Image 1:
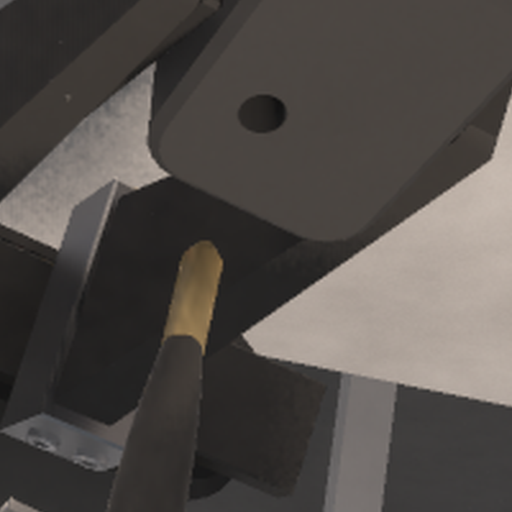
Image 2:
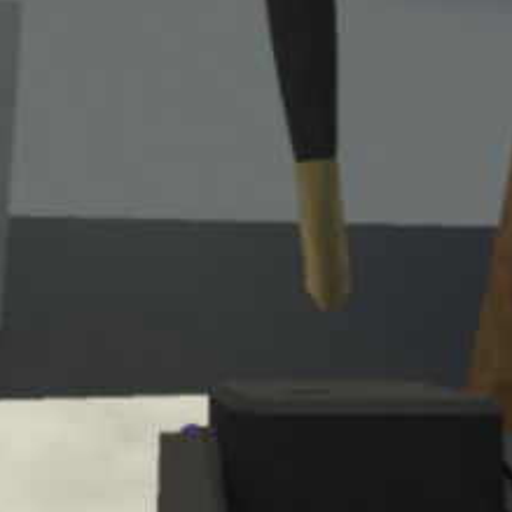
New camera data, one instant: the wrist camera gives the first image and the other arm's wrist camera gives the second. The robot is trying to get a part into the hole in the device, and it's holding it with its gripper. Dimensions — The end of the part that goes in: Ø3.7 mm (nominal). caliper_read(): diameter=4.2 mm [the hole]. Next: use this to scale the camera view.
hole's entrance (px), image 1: (262, 114)
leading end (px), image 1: (205, 247)
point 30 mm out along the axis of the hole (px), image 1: (249, 365)
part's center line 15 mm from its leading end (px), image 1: (178, 367)
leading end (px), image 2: (330, 308)
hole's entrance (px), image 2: (304, 392)
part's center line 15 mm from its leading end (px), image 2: (313, 136)
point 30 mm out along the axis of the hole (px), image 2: (302, 77)
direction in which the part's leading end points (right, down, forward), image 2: [0.10, 1.00, 0.00]
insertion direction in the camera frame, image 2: [0.00, 1.00, -0.03]
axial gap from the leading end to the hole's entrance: 7.8 mm
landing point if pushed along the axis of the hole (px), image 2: (331, 399)
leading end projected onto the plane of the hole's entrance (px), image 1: (209, 188)

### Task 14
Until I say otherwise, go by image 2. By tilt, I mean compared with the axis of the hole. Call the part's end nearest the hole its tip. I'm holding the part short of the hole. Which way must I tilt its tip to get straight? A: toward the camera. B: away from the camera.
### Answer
A

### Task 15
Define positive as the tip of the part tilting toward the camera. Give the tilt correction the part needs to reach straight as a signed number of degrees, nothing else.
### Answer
3

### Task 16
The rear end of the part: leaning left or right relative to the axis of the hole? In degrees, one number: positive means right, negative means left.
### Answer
-5

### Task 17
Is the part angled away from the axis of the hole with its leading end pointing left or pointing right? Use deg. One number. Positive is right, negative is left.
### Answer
5

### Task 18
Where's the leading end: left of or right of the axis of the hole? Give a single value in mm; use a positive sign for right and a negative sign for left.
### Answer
2.4

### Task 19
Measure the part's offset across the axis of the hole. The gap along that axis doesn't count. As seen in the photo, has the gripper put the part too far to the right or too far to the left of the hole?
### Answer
It has put it too far to the right.

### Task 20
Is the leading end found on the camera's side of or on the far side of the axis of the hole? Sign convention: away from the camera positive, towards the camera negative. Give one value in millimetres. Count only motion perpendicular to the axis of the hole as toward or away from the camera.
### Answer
-9.2

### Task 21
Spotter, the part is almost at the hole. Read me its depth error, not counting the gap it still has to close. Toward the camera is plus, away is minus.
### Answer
+9.2 mm
